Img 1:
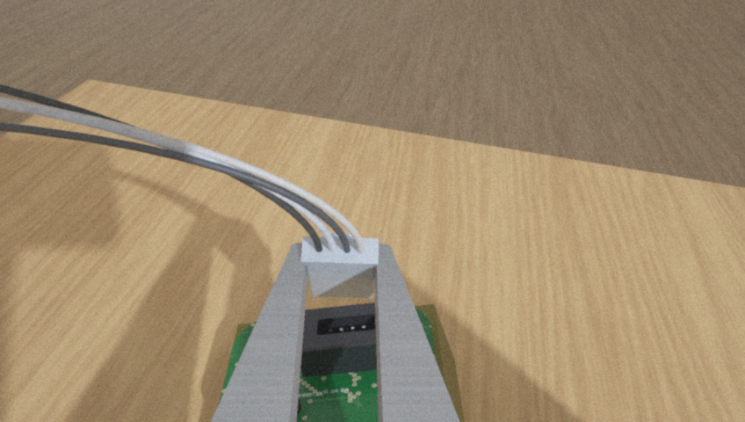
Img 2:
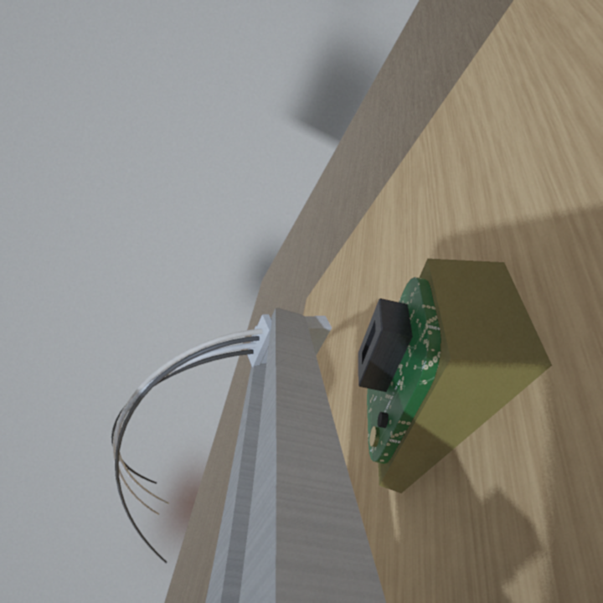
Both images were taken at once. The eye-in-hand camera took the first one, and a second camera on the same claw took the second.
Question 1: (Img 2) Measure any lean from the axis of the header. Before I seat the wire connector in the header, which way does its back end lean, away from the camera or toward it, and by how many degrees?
Toward the camera, by 27.0 degrees.

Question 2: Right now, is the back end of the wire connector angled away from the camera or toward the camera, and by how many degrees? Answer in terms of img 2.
Toward the camera, 27.0 degrees

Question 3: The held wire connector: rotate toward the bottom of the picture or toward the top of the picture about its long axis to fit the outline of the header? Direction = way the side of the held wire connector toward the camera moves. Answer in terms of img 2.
Up

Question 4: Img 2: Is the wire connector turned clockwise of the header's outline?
Yes.

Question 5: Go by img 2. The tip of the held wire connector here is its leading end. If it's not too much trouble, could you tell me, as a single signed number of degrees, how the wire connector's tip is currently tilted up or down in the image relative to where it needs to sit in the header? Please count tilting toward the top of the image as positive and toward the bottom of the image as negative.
+13.0°

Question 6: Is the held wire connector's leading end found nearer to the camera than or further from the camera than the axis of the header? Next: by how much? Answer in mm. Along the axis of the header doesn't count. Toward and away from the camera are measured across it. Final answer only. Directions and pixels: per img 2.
Nearer, 5 mm

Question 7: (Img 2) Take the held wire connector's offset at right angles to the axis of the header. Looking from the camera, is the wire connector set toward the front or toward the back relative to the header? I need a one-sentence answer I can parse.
It is set toward the front.

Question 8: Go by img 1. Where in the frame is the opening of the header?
[346, 324]

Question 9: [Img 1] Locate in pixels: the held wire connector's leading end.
[343, 287]

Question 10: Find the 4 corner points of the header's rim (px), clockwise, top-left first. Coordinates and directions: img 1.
[317, 319], [375, 313], [375, 329], [316, 335]

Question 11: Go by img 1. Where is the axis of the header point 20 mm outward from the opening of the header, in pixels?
[333, 265]

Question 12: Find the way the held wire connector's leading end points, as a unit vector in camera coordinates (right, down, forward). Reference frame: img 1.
[-0.01, 0.48, 0.88]

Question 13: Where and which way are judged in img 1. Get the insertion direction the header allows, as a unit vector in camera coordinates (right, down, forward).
[0.13, 0.83, 0.54]

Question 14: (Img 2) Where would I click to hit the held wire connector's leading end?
[320, 337]

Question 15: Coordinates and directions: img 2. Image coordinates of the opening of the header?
[368, 342]

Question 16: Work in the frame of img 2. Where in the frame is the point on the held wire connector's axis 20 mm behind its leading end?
[262, 341]

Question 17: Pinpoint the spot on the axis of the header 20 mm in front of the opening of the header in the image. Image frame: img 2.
[308, 329]

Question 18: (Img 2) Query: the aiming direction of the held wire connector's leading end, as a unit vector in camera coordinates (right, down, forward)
[0.86, -0.02, 0.50]

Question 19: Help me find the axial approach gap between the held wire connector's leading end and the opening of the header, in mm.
16 mm

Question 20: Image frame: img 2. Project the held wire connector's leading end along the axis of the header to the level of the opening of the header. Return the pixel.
[370, 348]

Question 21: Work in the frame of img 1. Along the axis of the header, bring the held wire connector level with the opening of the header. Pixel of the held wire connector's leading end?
[352, 335]
